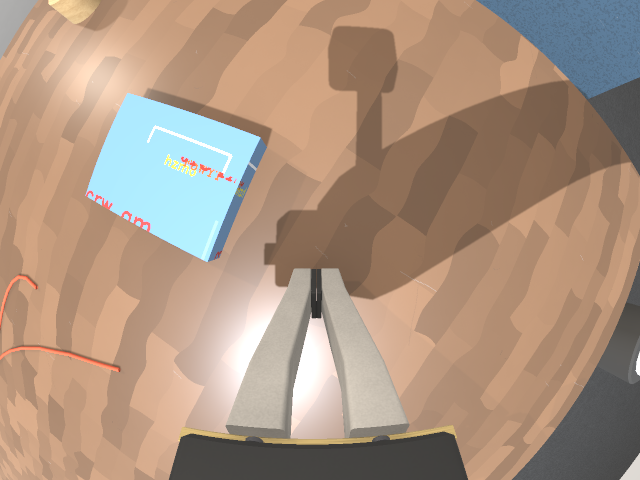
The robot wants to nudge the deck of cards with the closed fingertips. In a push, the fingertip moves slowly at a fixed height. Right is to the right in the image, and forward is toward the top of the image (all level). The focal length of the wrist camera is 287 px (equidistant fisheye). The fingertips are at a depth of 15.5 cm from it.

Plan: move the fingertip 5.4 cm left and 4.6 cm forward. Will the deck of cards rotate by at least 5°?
No

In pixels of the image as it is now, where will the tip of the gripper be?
[219, 198]
